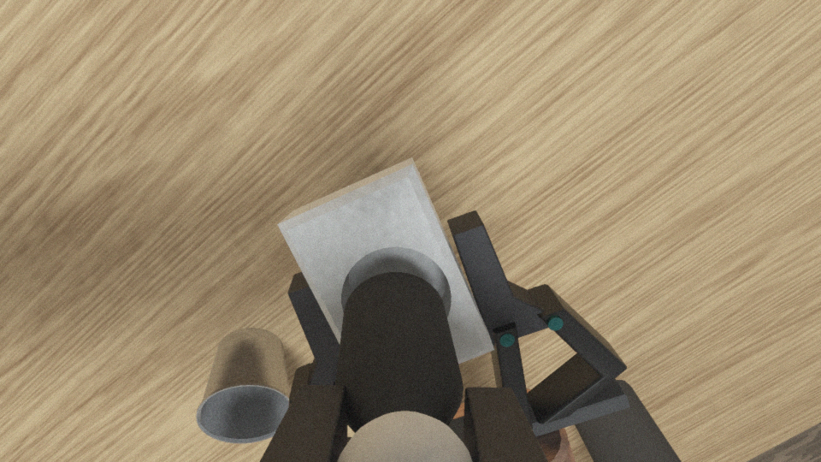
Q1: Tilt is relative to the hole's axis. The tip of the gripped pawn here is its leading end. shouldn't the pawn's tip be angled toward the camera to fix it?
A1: no

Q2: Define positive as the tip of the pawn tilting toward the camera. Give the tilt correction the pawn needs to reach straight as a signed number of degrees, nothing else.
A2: -8

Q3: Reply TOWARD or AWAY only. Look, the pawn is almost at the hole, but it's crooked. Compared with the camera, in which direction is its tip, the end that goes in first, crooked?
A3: TOWARD

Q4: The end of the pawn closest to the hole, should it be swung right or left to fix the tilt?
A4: It should be swung right.

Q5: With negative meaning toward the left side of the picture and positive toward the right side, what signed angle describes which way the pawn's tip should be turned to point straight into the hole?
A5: +4°

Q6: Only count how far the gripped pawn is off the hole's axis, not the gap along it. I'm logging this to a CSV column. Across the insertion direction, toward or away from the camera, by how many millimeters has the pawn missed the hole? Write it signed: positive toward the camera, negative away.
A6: -3

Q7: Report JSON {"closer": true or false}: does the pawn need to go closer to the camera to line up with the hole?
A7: {"closer": true}

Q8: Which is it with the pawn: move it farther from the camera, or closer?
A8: Move it closer to the camera, 3 mm.
